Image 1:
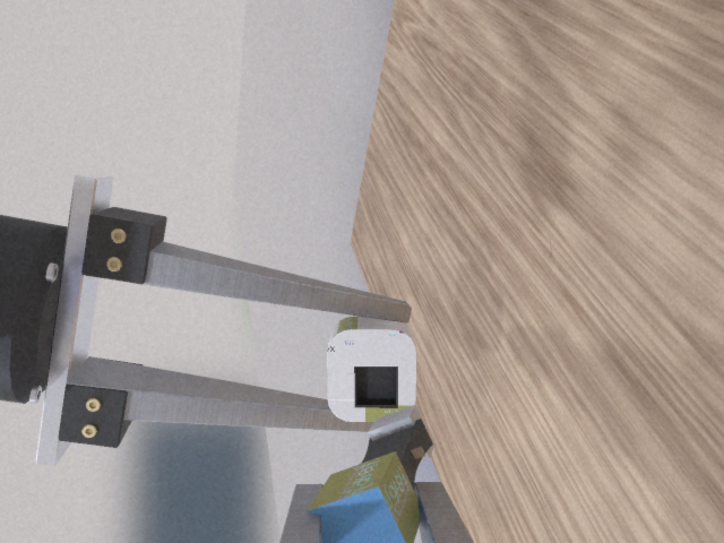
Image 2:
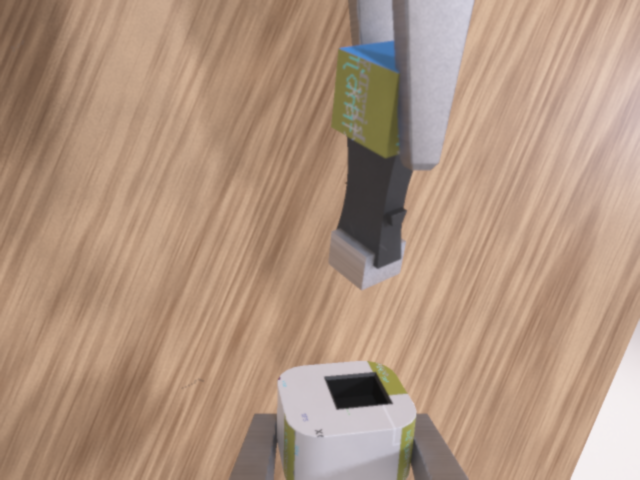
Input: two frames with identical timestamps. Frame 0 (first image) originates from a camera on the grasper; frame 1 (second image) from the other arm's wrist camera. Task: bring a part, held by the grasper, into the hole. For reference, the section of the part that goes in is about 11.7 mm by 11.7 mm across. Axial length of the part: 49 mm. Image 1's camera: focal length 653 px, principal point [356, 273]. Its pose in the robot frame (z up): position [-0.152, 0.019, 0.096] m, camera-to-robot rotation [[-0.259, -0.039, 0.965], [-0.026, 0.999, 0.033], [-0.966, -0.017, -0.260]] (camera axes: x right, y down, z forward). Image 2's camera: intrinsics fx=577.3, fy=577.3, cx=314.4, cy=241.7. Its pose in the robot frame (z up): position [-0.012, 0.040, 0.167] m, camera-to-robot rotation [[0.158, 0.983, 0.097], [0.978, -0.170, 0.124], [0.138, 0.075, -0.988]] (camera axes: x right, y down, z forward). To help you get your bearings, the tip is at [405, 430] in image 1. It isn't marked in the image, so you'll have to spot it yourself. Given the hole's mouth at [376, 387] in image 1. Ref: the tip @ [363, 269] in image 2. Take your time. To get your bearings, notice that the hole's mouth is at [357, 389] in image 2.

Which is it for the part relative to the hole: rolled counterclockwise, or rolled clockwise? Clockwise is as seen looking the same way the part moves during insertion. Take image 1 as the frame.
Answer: Counterclockwise

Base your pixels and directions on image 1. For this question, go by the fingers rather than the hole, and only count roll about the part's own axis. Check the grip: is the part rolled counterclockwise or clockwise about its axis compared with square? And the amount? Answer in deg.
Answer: Counterclockwise, 26°

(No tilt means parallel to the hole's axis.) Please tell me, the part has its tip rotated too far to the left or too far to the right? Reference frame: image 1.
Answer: Too far to the right.

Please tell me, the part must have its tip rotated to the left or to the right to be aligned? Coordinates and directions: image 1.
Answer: To the left.

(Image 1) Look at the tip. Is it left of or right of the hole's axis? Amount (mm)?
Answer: Right, 7.4 mm

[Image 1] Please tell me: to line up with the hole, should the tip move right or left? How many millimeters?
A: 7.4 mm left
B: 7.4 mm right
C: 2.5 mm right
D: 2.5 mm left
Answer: A

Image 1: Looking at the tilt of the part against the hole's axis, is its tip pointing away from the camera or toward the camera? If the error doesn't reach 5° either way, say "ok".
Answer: ok

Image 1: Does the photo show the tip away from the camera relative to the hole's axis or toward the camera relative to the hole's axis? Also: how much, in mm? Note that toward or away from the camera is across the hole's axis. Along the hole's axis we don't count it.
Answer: Away, 2.5 mm

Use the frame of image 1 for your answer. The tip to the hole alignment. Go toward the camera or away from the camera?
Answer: Toward
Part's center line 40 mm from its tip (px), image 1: [368, 508]
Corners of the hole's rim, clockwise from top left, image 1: [356, 368], [396, 368], [395, 406], [356, 405]
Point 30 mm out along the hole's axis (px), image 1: [376, 428]
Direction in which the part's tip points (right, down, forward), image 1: [0.26, -0.17, 0.95]
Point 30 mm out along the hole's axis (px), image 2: [365, 271]
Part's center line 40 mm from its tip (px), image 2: [388, 101]
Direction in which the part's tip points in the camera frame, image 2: [-0.07, 0.83, 0.55]
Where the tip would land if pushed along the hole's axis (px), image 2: [356, 371]
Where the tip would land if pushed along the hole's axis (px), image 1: [401, 393]
